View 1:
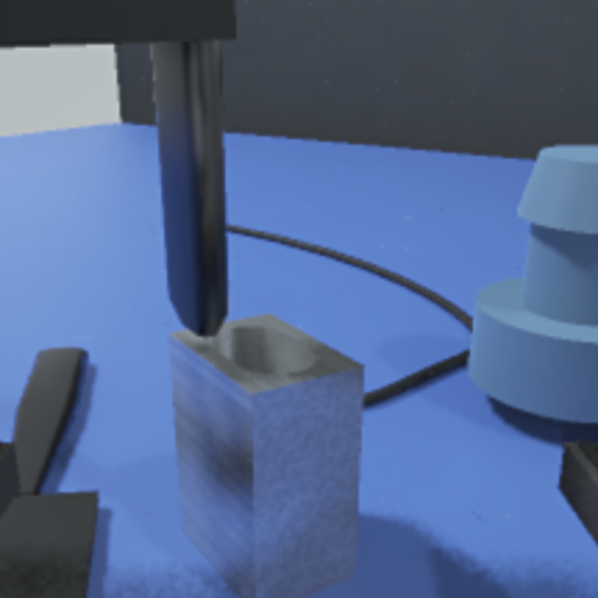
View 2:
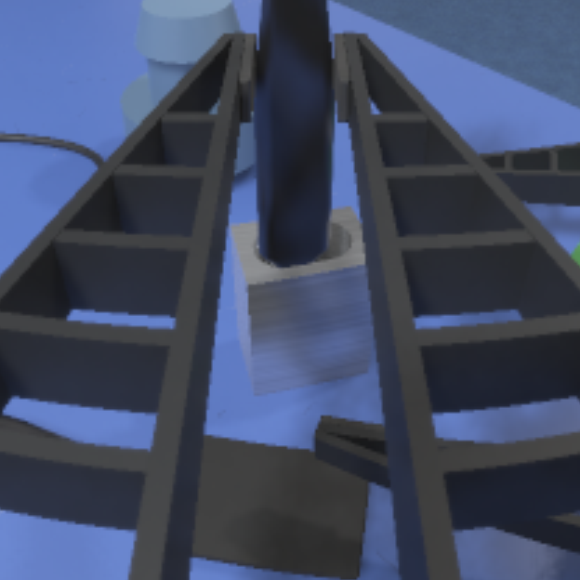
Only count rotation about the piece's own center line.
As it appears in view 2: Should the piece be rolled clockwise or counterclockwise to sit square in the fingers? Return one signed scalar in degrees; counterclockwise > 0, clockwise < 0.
-14
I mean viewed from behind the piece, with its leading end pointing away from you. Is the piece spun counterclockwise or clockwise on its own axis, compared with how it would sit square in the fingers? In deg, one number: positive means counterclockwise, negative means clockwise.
14
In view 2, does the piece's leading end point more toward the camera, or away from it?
away
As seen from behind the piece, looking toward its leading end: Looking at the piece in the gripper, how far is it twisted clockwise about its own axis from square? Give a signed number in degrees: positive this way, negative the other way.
-14
